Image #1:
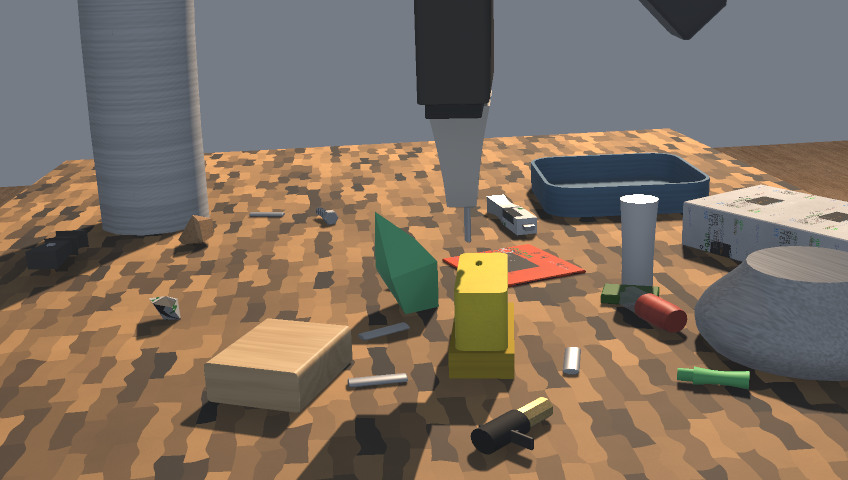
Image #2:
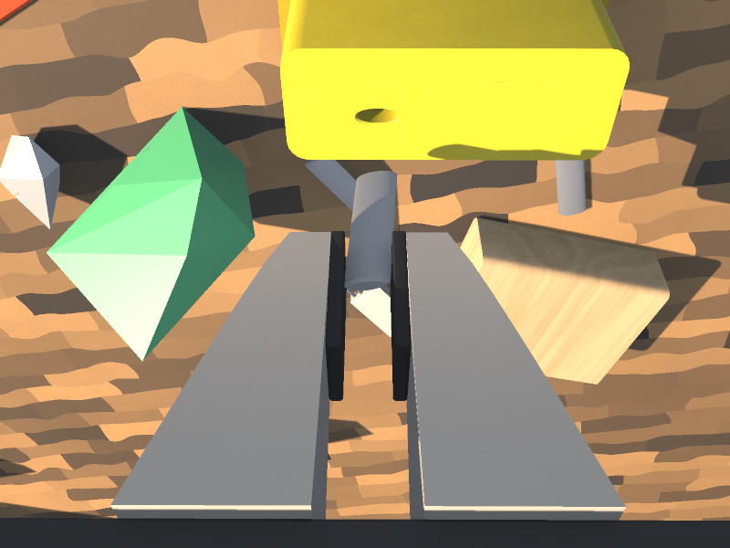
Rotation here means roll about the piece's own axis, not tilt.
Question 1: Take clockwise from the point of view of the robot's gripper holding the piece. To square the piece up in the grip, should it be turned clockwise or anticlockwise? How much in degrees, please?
Clockwise, 14°
